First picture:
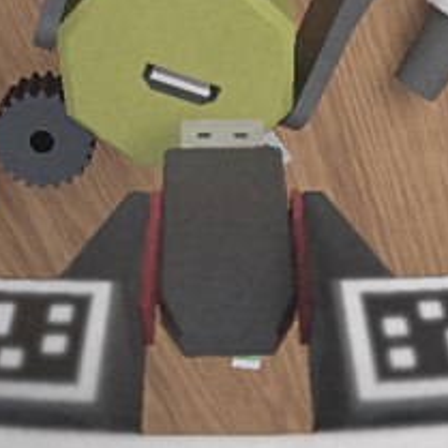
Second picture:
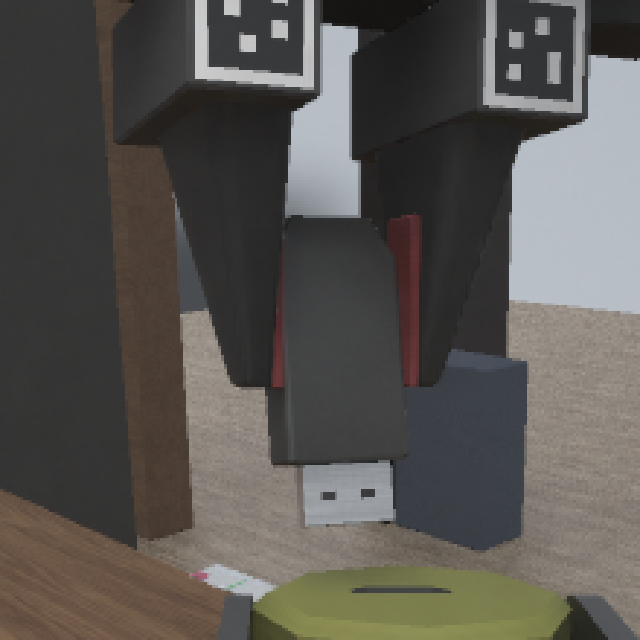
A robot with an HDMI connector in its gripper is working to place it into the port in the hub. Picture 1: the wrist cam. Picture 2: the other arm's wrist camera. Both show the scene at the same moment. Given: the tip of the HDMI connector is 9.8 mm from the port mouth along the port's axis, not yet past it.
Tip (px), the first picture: (222, 129)
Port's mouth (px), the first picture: (180, 86)
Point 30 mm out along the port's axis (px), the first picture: (170, 184)
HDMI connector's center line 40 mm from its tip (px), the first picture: (228, 319)
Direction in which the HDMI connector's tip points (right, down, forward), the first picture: [-0.03, -0.65, 0.76]
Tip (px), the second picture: (344, 524)
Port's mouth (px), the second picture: (400, 590)
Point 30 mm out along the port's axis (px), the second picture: (403, 385)
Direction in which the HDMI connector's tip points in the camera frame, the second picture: [0.07, 1.00, 0.00]
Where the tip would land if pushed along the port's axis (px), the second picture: (344, 589)
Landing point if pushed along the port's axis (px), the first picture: (222, 100)
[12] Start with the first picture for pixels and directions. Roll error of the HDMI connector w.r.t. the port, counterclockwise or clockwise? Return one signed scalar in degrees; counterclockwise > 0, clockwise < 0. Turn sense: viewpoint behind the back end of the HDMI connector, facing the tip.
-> 22
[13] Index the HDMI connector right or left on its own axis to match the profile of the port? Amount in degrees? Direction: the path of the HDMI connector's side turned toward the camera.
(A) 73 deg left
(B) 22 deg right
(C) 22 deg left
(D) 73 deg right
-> B
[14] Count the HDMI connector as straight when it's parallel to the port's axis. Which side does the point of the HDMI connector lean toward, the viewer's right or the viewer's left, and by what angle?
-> The viewer's left, 2°
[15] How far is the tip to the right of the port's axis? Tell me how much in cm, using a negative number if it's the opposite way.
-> 0.79
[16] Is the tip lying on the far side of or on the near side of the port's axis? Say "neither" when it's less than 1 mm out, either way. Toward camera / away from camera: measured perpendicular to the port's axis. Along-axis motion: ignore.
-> Far side
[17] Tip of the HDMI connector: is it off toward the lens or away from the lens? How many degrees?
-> Toward the lens, 8°
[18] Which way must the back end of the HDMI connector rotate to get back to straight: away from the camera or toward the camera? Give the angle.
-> Toward the camera, 8°
